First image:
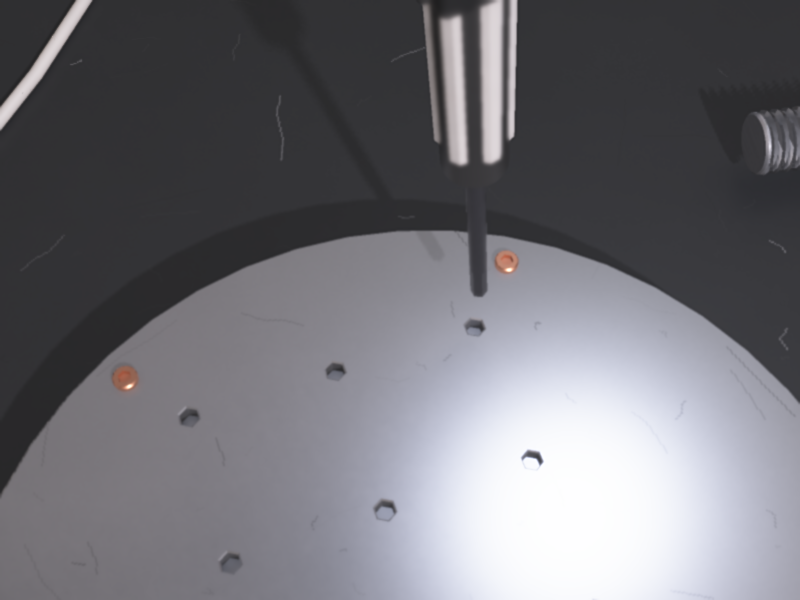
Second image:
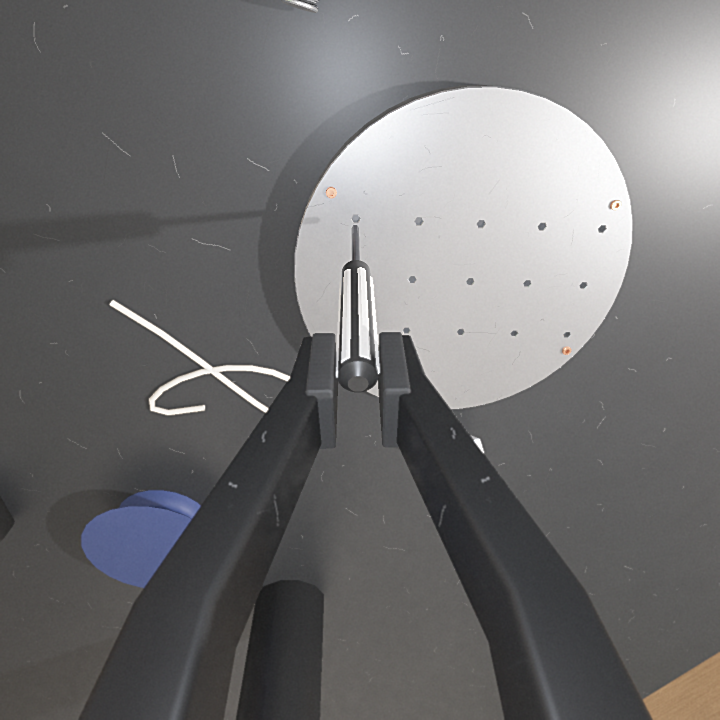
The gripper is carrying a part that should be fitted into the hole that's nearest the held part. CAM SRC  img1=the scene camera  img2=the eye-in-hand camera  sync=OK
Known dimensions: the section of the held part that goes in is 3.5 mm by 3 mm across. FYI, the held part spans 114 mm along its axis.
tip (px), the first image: [478, 290]
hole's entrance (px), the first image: [474, 326]
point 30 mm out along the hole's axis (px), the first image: [485, 256]
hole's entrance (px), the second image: [355, 218]
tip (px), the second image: [355, 227]
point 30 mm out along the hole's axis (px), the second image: [357, 237]
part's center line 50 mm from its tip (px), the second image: [356, 276]
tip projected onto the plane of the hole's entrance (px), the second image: [354, 219]
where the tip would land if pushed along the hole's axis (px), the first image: [473, 324]
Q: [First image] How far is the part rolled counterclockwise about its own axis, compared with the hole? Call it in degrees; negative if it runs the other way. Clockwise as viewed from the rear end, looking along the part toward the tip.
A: 3
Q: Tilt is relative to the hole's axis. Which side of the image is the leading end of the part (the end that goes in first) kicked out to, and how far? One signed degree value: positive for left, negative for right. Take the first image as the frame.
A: -5°
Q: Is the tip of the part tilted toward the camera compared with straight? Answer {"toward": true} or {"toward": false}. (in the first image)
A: {"toward": false}
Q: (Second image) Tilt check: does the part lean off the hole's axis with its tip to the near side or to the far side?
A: near side
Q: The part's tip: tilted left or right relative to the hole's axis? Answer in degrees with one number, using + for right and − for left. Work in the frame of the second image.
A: 1
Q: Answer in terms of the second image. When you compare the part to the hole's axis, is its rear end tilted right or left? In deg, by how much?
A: left, 1 degree
